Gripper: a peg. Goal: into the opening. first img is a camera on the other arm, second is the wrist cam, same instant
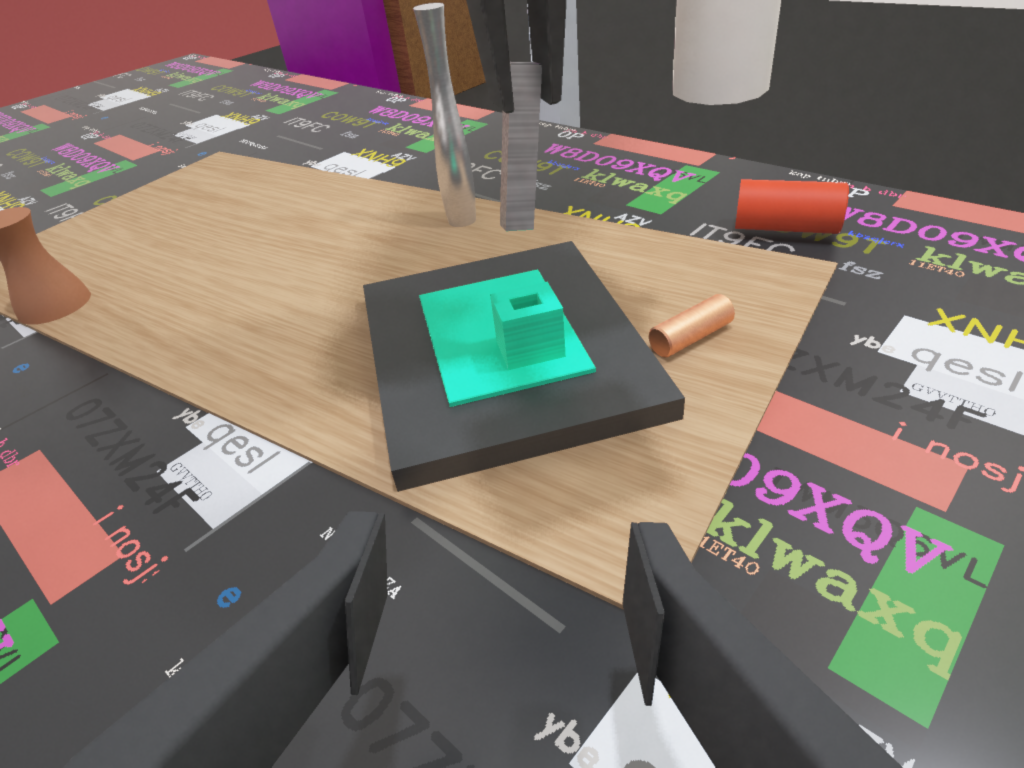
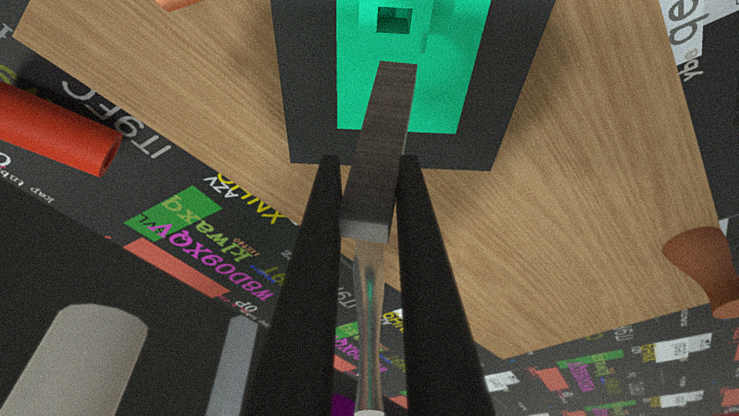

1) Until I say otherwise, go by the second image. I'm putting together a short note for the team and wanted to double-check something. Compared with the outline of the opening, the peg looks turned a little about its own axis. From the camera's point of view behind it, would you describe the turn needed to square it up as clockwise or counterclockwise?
Clockwise
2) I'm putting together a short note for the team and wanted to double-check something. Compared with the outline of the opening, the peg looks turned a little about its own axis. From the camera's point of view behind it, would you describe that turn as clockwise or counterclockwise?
Counterclockwise
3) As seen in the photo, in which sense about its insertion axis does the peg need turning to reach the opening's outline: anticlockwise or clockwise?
clockwise
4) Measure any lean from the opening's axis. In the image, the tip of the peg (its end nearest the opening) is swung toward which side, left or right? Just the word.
right
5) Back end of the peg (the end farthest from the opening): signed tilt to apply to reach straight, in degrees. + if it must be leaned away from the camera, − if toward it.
-6°
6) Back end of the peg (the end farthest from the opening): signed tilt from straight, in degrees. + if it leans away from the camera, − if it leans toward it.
6°
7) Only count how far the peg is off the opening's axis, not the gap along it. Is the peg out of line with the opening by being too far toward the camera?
No
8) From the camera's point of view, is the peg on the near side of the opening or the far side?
The far side.
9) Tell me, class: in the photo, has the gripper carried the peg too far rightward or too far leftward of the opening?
It has carried it too far leftward.
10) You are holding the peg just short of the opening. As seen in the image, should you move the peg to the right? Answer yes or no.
Yes
